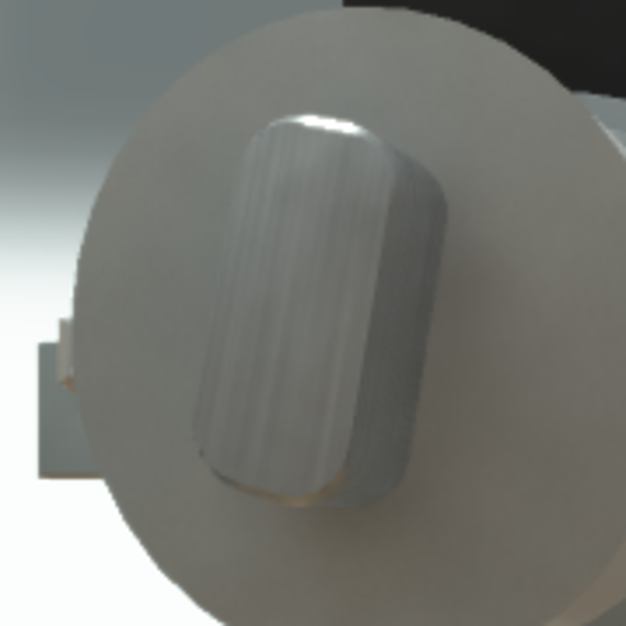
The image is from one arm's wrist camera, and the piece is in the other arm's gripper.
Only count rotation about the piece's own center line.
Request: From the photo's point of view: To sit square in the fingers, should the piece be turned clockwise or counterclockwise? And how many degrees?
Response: counterclockwise, 15°

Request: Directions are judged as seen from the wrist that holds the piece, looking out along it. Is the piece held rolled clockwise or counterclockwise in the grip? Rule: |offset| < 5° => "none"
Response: counterclockwise

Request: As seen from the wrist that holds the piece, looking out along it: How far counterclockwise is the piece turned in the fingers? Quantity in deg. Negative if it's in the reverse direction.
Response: +15
